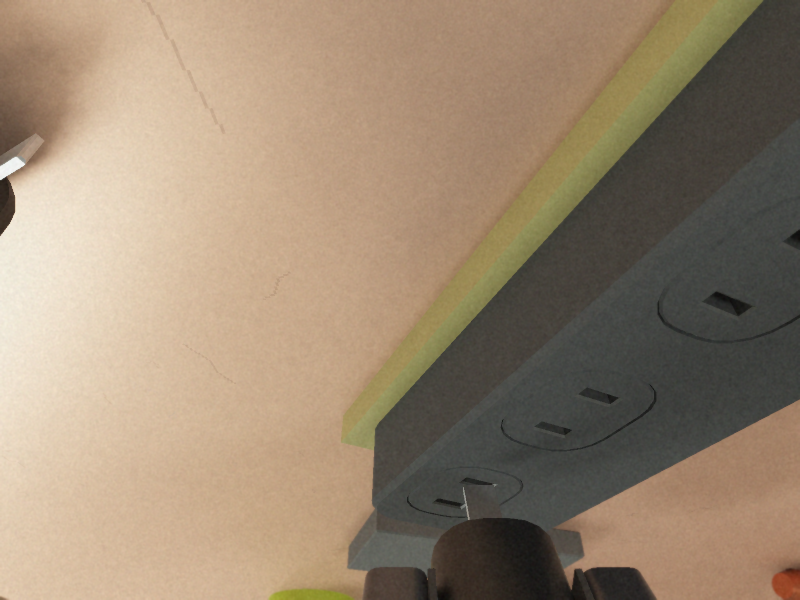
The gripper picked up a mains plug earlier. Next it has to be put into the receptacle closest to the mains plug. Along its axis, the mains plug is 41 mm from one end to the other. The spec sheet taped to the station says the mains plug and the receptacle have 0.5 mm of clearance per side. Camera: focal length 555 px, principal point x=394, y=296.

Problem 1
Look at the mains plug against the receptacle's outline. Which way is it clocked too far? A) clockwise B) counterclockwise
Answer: B
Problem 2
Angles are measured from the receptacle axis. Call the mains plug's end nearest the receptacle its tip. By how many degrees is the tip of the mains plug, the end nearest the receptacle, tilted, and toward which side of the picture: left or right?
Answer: 4° to the left
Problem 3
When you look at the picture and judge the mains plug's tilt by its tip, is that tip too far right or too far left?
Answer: The tip is too far left.
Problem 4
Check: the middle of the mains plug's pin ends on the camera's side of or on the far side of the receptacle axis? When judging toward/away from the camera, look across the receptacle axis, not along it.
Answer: camera's side
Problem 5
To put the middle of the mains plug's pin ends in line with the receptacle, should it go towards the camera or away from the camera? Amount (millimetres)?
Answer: away, 7.2 mm
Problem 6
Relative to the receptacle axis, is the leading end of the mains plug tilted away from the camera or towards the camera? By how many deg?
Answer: away, 29°
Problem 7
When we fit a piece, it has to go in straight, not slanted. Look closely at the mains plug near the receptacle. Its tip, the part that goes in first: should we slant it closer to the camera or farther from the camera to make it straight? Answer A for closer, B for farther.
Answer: A
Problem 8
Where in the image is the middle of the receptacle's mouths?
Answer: x=463, y=494
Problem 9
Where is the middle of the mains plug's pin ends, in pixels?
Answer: x=476, y=512
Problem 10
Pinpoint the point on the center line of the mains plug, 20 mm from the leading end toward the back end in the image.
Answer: x=492, y=589
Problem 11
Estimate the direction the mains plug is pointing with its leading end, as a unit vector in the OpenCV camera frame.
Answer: [0.00, -0.32, 0.95]
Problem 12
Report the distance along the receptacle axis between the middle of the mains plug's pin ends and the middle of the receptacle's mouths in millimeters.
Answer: 7.0 mm
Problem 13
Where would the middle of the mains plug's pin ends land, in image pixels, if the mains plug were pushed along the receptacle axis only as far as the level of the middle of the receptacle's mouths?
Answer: x=474, y=480
